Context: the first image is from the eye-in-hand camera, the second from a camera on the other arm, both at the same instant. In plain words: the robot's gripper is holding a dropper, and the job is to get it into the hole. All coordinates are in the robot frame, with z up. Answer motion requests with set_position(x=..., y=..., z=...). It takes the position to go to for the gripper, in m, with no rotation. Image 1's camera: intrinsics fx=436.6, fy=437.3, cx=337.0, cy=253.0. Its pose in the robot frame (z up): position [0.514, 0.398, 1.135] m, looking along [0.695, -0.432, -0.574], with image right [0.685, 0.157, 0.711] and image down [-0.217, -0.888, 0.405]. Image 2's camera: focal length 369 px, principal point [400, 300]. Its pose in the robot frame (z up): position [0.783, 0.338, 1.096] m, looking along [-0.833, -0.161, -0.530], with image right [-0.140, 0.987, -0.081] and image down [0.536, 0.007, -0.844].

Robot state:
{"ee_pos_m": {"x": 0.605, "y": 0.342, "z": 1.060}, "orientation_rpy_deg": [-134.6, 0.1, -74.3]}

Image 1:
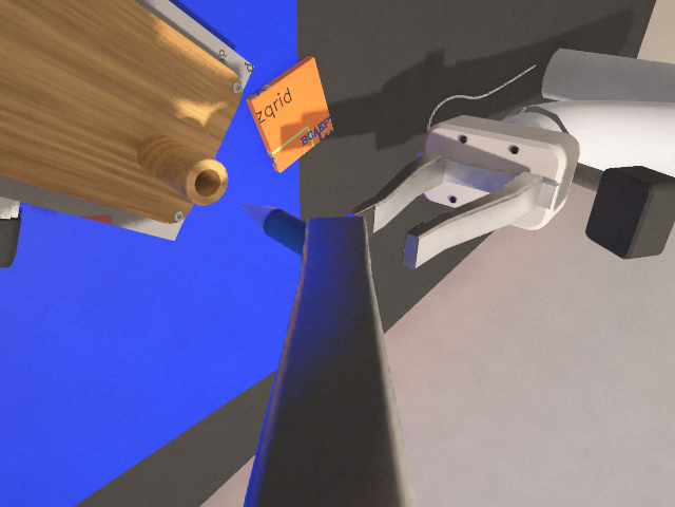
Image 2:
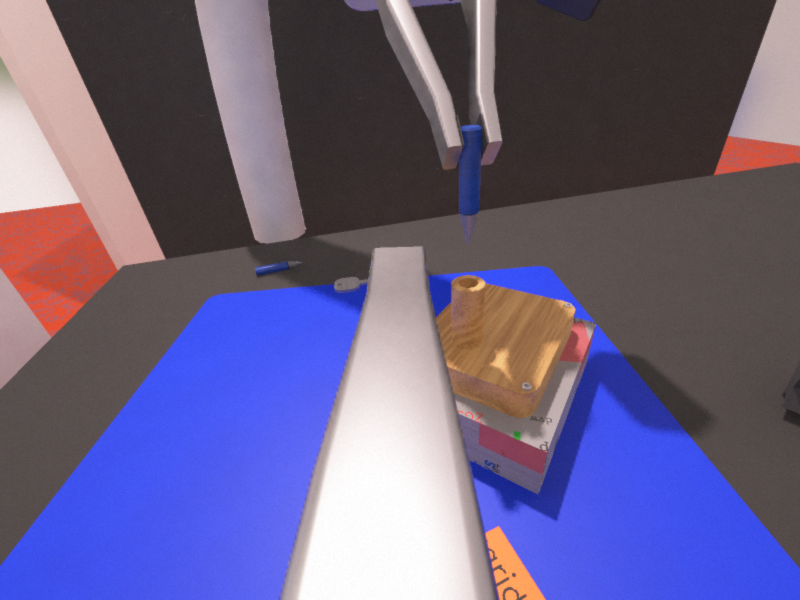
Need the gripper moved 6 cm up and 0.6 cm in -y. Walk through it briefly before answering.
Now at {"x": 0.605, "y": 0.342, "z": 1.060}
Move by {"x": 0.000, "y": -0.006, "z": 0.060}
x: 0.605 + 0.000 = 0.605
y: 0.342 - 0.006 = 0.336
z: 1.060 + 0.060 = 1.120
So: set_position(x=0.605, y=0.336, z=1.120)

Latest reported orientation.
[-134.6, 0.1, -74.3]

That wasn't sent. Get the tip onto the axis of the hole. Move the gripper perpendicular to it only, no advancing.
set_position(x=0.605, y=0.342, z=1.060)
